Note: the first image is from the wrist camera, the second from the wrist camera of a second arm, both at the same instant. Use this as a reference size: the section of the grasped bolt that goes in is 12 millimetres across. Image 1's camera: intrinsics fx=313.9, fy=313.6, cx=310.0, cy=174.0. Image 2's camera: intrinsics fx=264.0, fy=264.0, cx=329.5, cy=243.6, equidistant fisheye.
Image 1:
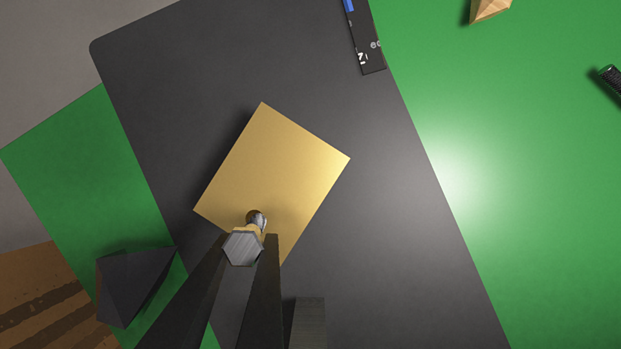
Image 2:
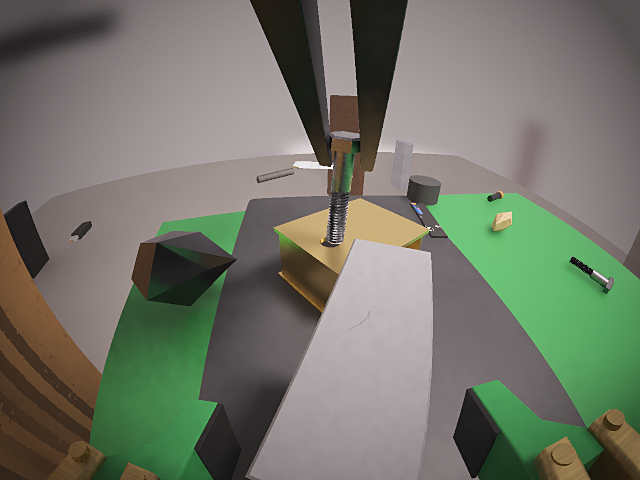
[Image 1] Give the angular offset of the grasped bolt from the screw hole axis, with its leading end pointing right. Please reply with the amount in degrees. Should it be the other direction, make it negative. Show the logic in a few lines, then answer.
Leading end at (258, 221)
50 mm back along its center line: (248, 239)
If it were straight, that would be at (241, 235)
The difference has a component of 6.1 px right
At about 1.77 px/mm, that's 6.1 / 1.77 = 3.4 mm
Its tail end leans asin(3.4 / 50) = 4° that way, so its leading end points left
Answer: -4
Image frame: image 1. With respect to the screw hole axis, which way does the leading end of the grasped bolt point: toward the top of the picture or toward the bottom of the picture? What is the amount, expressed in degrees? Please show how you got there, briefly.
Leading end at (258, 221)
50 mm back along its center line: (248, 239)
If it were straight, that would be at (241, 235)
The difference has a component of 3.4 px toward the bottom of the picture
At about 1.77 px/mm, that's 3.4 / 1.77 = 1.9 mm
Its tail end leans asin(1.9 / 50) = 2° that way, so its leading end points toward the top of the picture
Answer: 2° up
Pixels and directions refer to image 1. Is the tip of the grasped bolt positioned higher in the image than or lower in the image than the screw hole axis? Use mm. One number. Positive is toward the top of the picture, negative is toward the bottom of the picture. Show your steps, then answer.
Leading end at (258, 221), screw hole at (254, 218)
Gap along the axis ≈ 3.3 mm
Pushed straight in, it lands at (259, 220)
Its miss has a component of 1.5 px toward the bottom of the picture
Scale that way ≈ 1.36 px/mm
Offset = 1.5 / 1.36 = 1.1 mm
Answer: -1.1
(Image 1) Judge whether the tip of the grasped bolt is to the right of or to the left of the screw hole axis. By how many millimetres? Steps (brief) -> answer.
Leading end at (258, 221), screw hole at (254, 218)
Gap along the axis ≈ 3.3 mm
Pushed straight in, it lands at (259, 220)
Its miss has a component of 4.7 px right
Scale that way ≈ 1.36 px/mm
Offset = 4.7 / 1.36 = 3.5 mm
Answer: 3.5 mm right
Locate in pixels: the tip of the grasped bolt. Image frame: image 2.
(334, 239)
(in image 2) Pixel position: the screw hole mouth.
(330, 242)
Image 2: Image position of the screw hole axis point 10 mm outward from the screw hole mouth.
(330, 229)
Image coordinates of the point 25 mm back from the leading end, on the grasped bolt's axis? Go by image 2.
(338, 205)
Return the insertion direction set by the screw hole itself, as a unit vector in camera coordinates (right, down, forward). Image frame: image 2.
[-0.03, 0.85, 0.53]
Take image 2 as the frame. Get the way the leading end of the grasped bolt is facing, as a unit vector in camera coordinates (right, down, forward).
[-0.09, 0.81, 0.58]
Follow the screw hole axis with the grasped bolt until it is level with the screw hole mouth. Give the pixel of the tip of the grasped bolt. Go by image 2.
(334, 243)
